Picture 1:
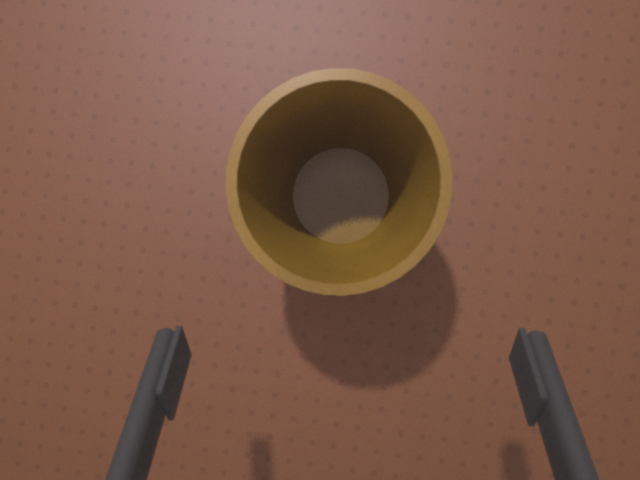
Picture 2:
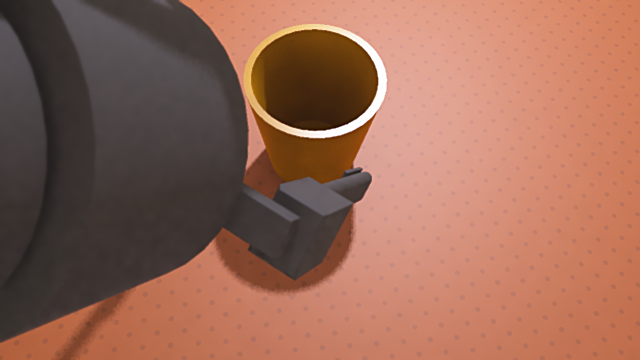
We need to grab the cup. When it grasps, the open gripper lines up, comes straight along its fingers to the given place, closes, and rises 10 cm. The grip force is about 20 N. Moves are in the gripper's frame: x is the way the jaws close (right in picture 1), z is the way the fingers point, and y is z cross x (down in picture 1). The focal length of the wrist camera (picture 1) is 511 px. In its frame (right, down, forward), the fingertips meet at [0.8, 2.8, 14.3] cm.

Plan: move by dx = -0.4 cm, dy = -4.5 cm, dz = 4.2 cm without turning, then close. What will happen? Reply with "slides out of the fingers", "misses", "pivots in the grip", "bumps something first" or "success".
misses
